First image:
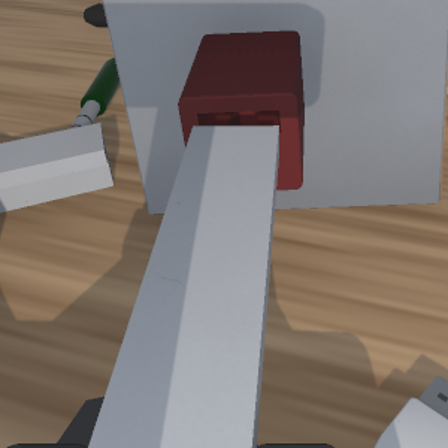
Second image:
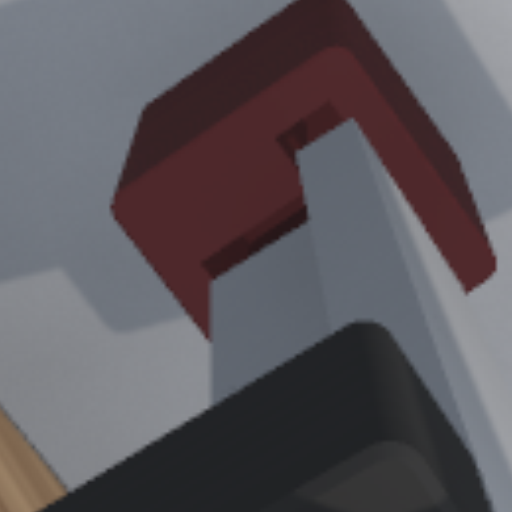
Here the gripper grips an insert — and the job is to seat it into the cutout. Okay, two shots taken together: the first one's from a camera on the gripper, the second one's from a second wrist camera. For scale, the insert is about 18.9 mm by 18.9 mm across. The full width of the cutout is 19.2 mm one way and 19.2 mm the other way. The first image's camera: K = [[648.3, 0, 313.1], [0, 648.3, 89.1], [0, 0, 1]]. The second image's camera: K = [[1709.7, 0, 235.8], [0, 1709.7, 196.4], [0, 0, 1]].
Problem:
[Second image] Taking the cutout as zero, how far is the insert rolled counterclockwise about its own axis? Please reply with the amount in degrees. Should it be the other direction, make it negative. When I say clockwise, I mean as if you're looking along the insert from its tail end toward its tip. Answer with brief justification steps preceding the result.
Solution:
Across its tip, its midline runs from (231,312) to (408,203)
Matched to the cutout, that would run from (234,316) to (405,199)
So it's rolled about 3° clockwise
So: -3
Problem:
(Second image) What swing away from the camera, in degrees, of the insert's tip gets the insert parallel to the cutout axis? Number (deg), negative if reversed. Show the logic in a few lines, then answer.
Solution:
If it were straight, the insert would be seen about 19° from end-on
It's seen about 18° from end-on
Its tail end leans 19 - 18 = 1° closer to the camera, so its tip points farther from the camera
So: -1
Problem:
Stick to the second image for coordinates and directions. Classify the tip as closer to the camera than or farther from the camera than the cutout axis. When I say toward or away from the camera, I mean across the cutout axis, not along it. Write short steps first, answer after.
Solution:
The second image: tip at (319,258), cutout at (304,237)
The first image: tip at (238,162), cutout at (242,146)
Let g be the gap along the axis, d the offset away from the second image's camera, and s the offset to the right in the second image
s ≈ 1.3 mm
In the second image it looks 2.0 mm out along the axis: 0.31 g + 0.95 d - 0.01 s = 2.0
In the first image it looks 3.7 mm out along the axis: 0.56 g + 0.26 d - 0.79 s = 3.7
Solving: g = 8.8 mm, d = -0.7 mm
So: closer
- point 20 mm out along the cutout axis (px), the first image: (233,198)
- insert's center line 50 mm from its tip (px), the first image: (207,334)
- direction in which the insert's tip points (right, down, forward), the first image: [-0.01, -0.44, 0.90]
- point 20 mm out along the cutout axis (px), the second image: (307,310)
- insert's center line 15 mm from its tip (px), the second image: (330,313)
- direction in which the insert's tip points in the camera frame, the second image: [-0.01, -0.27, 0.96]
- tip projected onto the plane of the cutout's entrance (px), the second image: (317,229)
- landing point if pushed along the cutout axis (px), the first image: (241,141)
